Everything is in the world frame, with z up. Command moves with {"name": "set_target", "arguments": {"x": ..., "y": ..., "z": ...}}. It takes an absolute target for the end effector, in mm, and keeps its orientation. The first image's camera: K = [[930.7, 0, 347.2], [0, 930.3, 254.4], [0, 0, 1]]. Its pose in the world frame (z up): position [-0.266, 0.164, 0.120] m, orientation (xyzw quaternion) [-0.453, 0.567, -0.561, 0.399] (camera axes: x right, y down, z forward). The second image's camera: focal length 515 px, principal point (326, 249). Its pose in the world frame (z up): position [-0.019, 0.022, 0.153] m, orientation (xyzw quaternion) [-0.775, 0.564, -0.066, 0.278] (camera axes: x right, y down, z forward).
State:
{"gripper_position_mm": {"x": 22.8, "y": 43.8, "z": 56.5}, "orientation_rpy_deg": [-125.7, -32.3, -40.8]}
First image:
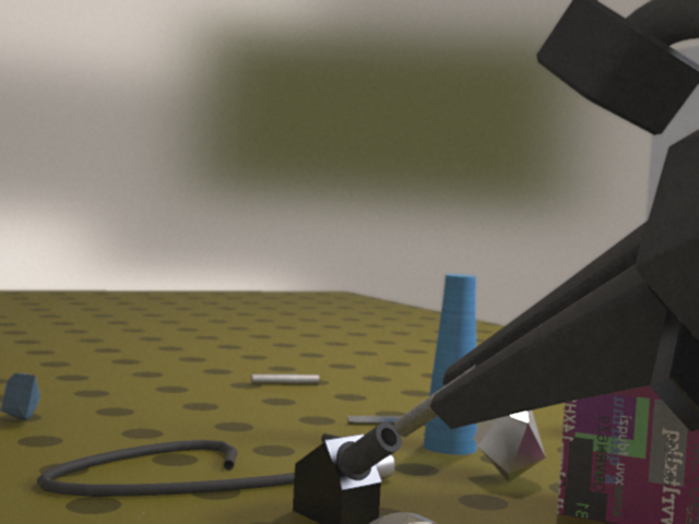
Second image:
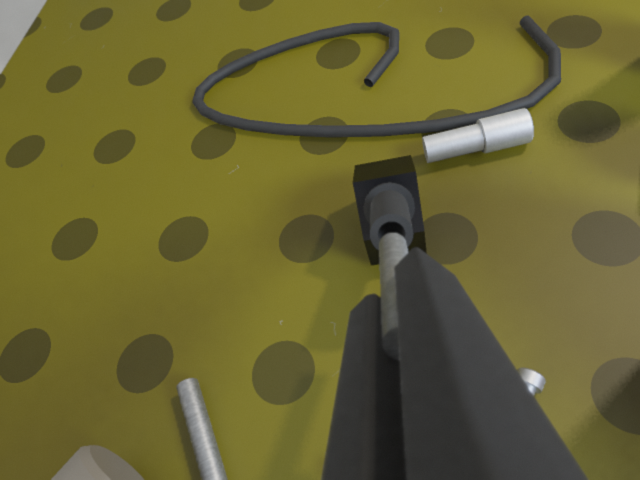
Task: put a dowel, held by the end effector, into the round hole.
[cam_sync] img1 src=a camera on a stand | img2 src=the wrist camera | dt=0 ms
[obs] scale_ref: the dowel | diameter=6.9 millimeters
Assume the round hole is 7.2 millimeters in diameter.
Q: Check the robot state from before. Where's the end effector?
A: {"x": 22.8, "y": 43.8, "z": 56.5}
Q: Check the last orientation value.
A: [-125.7, -32.3, -40.8]
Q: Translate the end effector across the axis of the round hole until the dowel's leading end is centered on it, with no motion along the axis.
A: {"name": "set_target", "arguments": {"x": 22.8, "y": 43.8, "z": 56.5}}
